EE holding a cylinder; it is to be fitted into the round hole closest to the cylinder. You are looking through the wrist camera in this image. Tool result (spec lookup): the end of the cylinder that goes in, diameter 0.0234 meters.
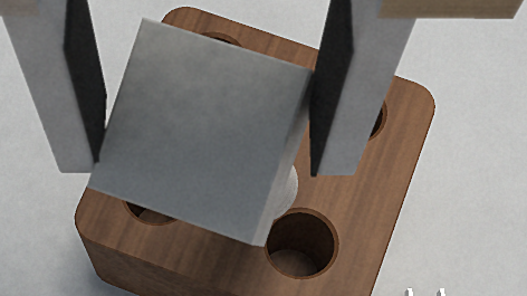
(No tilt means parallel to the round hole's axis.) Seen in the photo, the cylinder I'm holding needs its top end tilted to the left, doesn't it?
No
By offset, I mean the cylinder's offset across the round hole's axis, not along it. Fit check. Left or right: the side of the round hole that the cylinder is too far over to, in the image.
Left
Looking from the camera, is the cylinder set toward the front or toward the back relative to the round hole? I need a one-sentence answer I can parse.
It is set toward the back.
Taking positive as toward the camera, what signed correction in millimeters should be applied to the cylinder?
+2 mm
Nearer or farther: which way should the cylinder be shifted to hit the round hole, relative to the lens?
Nearer
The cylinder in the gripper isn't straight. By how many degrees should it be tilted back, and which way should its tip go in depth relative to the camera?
19°, tip toward the camera
